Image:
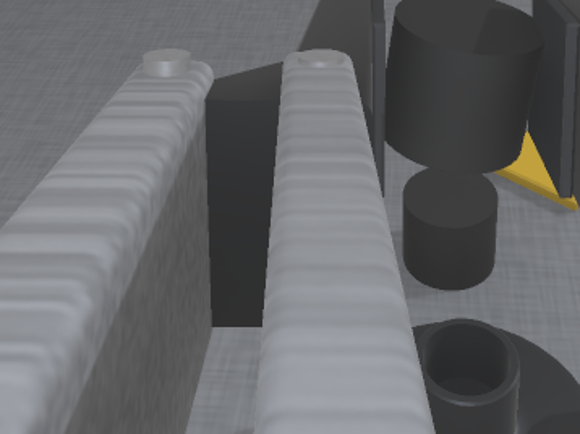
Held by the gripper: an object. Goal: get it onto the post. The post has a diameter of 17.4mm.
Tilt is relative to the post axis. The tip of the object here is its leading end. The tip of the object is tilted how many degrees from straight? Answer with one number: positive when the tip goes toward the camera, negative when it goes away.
+6°
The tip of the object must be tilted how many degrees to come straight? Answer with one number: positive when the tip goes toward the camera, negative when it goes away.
-6°
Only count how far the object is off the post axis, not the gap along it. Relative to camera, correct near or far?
Near
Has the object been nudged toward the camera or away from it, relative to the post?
Away from it
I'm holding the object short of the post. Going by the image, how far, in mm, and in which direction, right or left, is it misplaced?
4 mm, left
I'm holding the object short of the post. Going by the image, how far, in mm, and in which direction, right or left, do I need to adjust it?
4 mm, right
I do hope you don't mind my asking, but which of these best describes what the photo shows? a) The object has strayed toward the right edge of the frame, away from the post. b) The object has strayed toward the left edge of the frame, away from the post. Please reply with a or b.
b
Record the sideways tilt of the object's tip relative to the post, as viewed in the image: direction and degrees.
Left, 8°
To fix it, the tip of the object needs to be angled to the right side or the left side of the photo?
It needs to be angled to the right side.
